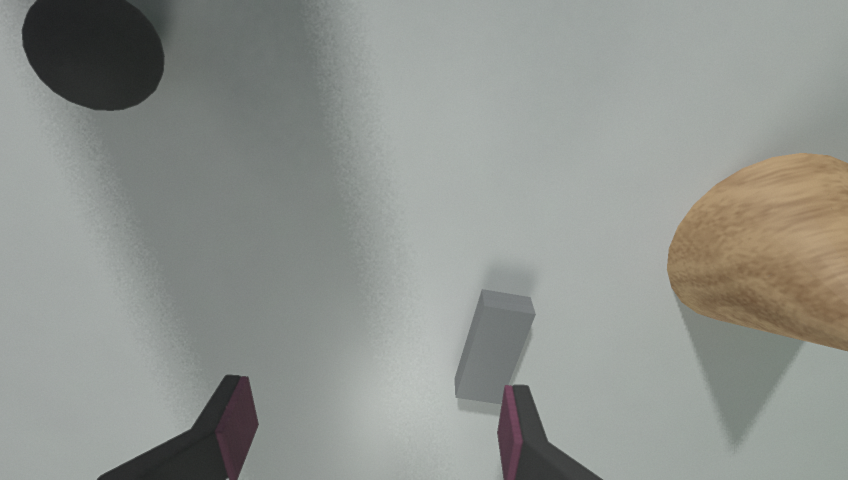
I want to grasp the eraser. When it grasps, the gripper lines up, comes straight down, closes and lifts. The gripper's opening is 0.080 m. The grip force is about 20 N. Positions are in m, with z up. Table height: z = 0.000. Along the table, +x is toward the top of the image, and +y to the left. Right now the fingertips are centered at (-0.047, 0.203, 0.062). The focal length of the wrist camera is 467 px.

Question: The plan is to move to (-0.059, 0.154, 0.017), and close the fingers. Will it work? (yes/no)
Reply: no

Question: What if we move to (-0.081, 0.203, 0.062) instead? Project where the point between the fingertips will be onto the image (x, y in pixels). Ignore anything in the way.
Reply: (382, 470)

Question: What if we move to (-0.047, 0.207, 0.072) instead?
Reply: (362, 428)

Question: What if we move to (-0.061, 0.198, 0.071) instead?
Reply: (392, 455)

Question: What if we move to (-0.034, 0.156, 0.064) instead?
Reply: (528, 383)

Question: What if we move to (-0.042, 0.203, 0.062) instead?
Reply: (376, 392)

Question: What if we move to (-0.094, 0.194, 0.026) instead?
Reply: (412, 412)

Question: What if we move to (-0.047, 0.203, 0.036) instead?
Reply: (384, 347)
